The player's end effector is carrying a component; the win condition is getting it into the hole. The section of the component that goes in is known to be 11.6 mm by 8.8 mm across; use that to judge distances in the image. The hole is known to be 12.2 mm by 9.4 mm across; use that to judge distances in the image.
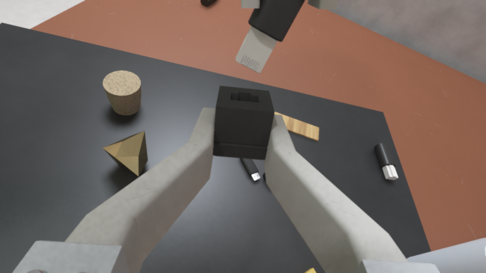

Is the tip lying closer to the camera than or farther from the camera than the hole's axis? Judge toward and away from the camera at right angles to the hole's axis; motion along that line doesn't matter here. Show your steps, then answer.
Tip at (247, 65), hole at (245, 97)
Gap along the axis ≈ 11.0 mm
Pushed straight in, it lands at (244, 89)
Its miss has a component of 7.9 px farther from the camera
Scale that way ≈ 0.87 px/mm
Offset = 7.9 / 0.87 = 9.1 mm
Final answer: Farther

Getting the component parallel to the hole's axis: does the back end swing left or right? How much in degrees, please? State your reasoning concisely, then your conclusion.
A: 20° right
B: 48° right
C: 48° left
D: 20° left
Tip at (247, 65)
20 mm back along its center line: (270, 20)
If it were straight, that would be at (253, 15)
The difference has a component of 17.8 px right
At about 2.53 px/mm, that's 17.8 / 2.53 = 7.0 mm
Its back end leans asin(7.0 / 20) = 20° that way, so its tip points left
Final answer: D

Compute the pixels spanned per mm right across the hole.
2.4

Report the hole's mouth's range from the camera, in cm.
10.7 cm

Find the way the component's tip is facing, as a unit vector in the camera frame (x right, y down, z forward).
[-0.46, 0.79, 0.40]

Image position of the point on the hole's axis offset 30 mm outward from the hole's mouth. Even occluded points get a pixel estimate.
(254, 21)

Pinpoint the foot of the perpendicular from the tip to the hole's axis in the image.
(248, 72)
